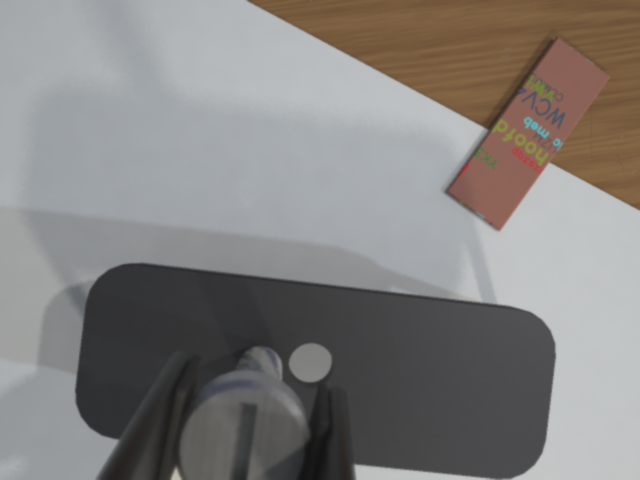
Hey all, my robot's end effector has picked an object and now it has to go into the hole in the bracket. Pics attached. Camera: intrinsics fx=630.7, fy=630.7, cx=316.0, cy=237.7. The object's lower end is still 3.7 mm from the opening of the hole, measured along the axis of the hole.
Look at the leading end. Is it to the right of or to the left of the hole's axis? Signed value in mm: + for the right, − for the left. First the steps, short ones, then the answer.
Leading end at (260, 367), hole at (311, 365)
Gap along the axis ≈ 3.7 mm
Pushed straight in, it lands at (260, 364)
Its miss has a component of 50.5 px to the left
Scale that way ≈ 3.6 px/mm
Offset = 50.5 / 3.6 = 14.0 mm
Answer: -14.0
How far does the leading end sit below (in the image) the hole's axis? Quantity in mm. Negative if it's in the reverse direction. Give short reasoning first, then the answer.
Leading end at (260, 367), hole at (311, 365)
Gap along the axis ≈ 3.7 mm
Pushed straight in, it lands at (260, 364)
Its miss has a component of 1.8 px toward the top of the picture
Scale that way ≈ 3.6 px/mm
Offset = 1.8 / 3.6 = 0.5 mm
Answer: -0.5
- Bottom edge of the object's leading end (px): (260, 388)
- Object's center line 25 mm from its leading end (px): (255, 389)
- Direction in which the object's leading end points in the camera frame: [-0.05, 0.00, 1.00]
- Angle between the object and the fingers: 11°
